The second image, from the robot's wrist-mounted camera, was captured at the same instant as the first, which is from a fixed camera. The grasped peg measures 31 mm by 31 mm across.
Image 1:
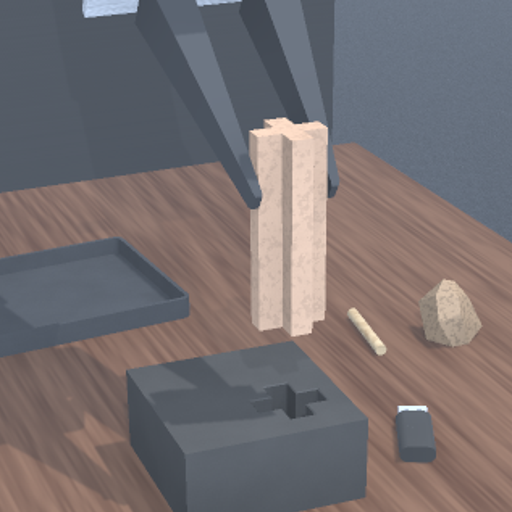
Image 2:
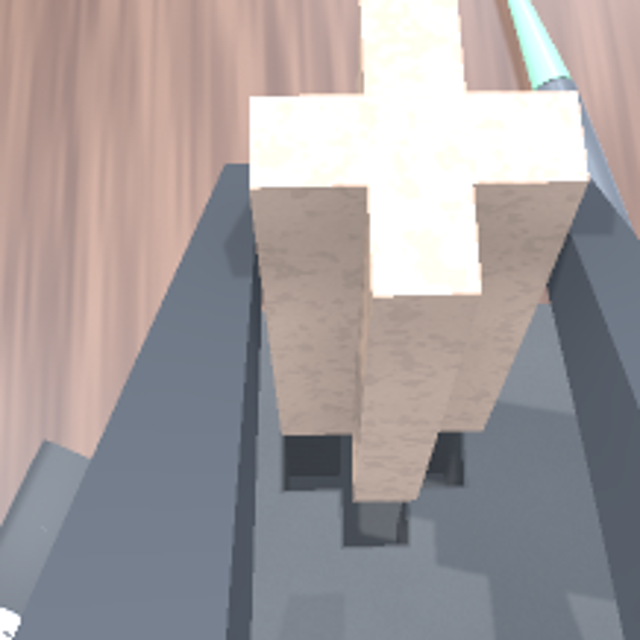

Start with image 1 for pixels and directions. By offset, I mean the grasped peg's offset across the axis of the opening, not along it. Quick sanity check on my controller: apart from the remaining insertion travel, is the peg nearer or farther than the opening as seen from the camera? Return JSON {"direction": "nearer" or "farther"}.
{"direction": "farther"}

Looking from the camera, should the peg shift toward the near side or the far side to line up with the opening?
Near side

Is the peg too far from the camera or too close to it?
Too far from the camera, by 0.9 mm.
